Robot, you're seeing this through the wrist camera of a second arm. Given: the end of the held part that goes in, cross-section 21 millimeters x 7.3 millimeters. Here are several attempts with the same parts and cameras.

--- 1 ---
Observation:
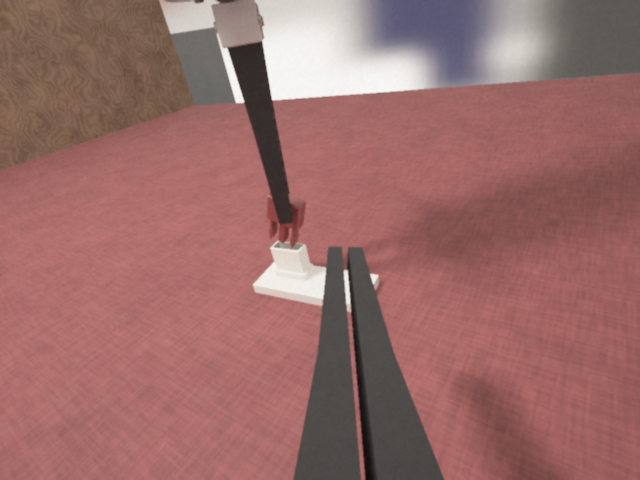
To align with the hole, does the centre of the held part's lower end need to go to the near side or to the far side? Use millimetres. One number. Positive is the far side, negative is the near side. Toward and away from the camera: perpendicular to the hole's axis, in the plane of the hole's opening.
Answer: -3.5

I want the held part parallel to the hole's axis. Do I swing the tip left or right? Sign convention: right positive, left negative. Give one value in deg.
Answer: +13.8

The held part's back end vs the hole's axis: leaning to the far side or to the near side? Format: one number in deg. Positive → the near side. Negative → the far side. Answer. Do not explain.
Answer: +16.8

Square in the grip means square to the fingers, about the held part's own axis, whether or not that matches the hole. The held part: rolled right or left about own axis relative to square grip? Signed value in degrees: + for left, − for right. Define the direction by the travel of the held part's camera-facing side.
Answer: +29.9

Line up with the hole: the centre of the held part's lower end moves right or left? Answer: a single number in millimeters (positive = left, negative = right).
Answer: -1.9

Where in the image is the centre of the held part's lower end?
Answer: (283, 239)

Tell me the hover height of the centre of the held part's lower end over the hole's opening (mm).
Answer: 3.8 mm

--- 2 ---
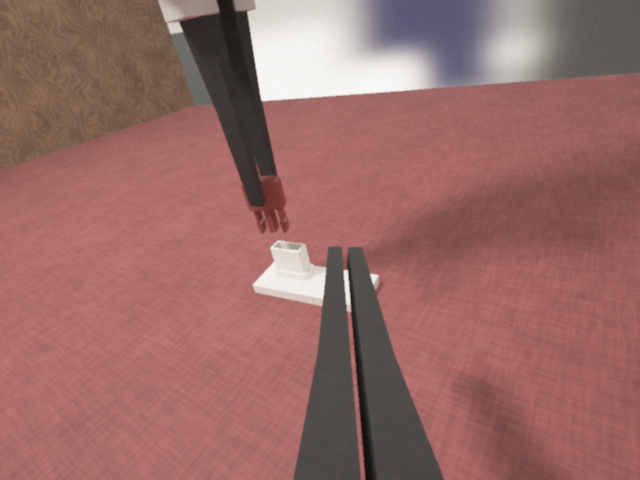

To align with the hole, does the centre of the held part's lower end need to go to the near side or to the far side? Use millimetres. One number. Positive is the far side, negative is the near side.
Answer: +2.8

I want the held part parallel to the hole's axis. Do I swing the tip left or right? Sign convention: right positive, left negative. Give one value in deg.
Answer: -1.1

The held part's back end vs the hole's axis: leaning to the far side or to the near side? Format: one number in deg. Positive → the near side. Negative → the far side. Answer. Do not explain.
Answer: +1.6

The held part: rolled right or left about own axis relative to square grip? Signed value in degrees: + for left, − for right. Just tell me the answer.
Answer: -12.8

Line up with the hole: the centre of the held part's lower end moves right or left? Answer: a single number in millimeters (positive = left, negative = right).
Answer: -5.6

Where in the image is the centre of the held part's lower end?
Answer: (275, 230)

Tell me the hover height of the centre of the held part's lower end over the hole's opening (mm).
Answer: 16.2 mm

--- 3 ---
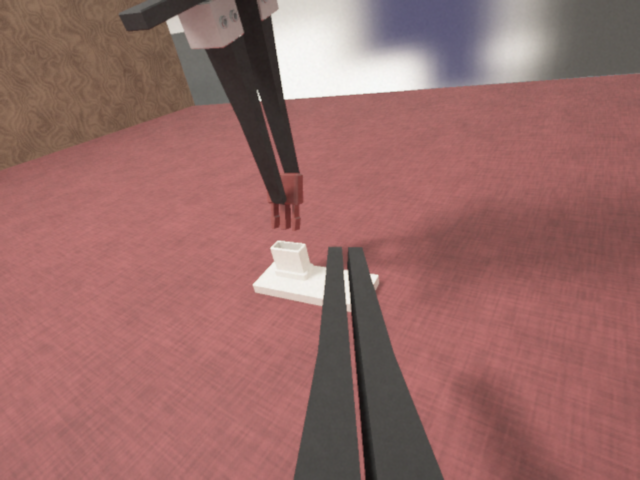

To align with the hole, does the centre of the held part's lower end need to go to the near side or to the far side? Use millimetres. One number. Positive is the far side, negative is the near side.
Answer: -1.5

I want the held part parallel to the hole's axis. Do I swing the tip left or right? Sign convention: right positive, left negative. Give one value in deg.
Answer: +13.2

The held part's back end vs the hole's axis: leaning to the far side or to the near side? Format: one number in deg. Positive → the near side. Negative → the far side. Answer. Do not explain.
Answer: -16.8

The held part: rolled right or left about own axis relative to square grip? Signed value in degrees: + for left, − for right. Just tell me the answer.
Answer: -0.5

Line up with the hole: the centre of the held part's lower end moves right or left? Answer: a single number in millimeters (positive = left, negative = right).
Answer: +1.7

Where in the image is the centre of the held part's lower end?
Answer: (285, 228)

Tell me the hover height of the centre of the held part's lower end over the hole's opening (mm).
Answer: 12.9 mm

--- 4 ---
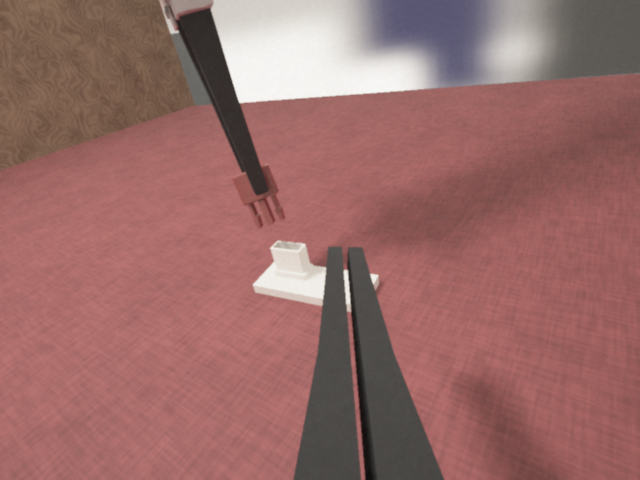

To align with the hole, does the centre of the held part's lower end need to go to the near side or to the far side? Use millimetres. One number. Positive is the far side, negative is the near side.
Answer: -1.7

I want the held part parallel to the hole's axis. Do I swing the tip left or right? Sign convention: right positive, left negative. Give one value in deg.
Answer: -7.2

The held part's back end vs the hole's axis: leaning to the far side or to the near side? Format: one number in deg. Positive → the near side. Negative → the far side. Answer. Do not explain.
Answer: -16.8

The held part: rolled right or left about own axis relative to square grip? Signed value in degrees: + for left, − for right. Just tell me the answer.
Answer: +24.8

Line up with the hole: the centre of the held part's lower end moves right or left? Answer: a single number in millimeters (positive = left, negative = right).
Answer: -6.4

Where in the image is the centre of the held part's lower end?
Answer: (271, 223)

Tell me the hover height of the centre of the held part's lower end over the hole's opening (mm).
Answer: 19.9 mm

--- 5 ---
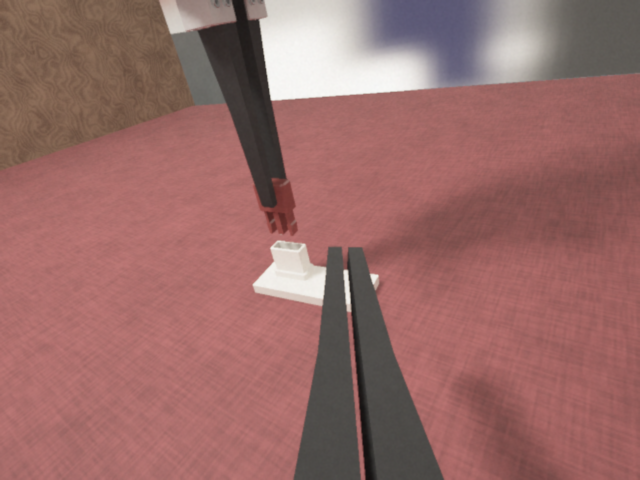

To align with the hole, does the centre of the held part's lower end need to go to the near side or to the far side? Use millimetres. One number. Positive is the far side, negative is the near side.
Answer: 0.0

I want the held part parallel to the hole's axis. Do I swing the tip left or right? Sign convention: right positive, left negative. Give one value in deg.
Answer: 0.0

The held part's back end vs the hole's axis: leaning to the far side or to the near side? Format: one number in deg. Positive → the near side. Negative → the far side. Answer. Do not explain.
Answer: 0.0

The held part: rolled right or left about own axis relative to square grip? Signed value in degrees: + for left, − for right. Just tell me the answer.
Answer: 0.0

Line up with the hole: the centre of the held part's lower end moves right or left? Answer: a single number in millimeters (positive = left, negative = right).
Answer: 0.0

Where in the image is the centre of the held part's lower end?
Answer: (284, 232)

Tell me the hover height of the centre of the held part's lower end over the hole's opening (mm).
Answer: 11.7 mm

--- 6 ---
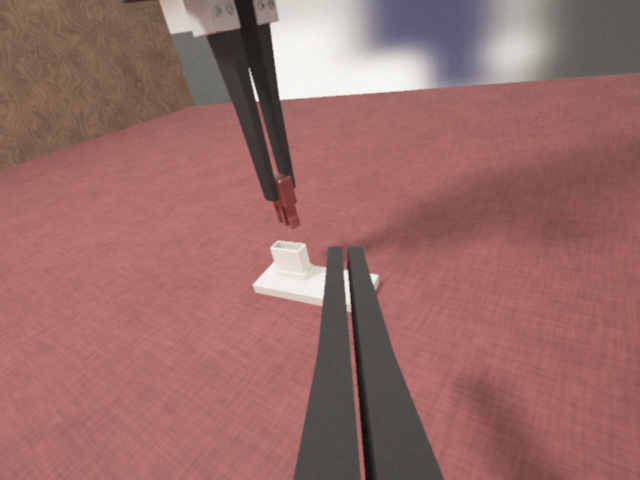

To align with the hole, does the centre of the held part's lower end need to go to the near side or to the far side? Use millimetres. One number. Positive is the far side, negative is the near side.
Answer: -14.5

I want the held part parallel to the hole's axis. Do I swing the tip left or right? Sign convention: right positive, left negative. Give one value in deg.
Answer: -1.8

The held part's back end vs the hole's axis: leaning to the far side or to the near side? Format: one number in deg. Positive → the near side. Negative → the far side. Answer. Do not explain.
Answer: -1.2

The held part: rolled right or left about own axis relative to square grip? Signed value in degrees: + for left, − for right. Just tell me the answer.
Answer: +14.4

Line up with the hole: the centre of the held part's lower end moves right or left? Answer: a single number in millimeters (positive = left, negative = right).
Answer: +5.2

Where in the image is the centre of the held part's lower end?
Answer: (289, 224)

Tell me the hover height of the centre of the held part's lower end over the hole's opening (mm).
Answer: 9.2 mm
